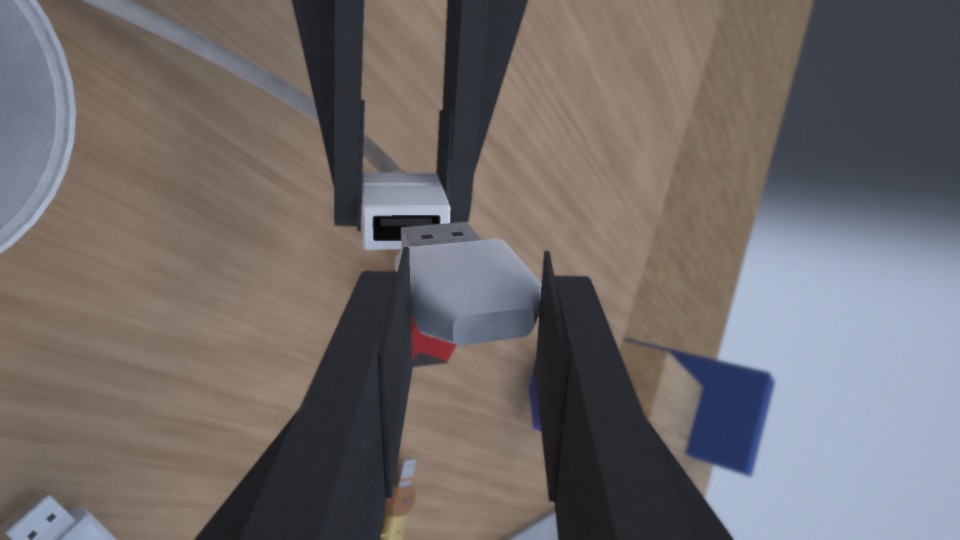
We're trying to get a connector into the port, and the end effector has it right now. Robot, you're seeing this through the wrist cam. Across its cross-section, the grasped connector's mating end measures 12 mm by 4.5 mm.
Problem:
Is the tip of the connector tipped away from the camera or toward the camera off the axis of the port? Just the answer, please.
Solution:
toward
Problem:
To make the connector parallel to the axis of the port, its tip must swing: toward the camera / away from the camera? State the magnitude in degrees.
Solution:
away, 2.1°
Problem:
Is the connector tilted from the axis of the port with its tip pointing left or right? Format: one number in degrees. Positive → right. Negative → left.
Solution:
-7.5
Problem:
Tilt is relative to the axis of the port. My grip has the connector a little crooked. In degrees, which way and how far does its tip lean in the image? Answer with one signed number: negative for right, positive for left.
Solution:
7.5°
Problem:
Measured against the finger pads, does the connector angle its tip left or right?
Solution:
left
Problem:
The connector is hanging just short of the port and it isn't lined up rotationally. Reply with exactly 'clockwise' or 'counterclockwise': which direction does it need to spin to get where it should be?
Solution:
clockwise
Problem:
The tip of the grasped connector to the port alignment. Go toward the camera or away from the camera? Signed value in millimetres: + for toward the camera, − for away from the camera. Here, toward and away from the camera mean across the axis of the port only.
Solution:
-0.3
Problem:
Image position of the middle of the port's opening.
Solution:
[406, 228]
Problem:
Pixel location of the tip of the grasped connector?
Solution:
[434, 235]
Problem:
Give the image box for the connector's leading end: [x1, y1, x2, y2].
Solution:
[400, 221, 467, 250]
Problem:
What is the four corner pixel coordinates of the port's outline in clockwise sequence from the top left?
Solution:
[372, 215], [440, 214], [440, 240], [372, 241]
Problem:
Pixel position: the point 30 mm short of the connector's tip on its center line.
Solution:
[485, 313]
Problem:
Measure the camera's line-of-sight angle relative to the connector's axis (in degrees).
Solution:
25.2°
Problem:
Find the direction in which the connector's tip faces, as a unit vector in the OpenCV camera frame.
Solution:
[-0.29, -0.40, 0.87]
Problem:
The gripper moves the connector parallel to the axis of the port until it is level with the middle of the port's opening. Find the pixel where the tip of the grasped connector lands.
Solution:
[430, 221]
